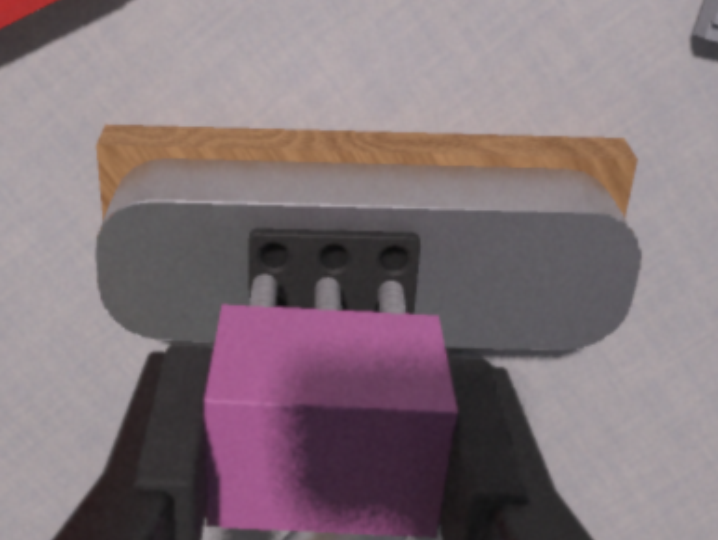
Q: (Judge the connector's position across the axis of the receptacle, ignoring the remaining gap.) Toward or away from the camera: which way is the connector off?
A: Away from the camera
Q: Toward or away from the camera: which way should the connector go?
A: Toward the camera
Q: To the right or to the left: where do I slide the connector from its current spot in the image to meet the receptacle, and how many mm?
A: To the right, 1.5 mm
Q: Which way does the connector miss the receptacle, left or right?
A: left
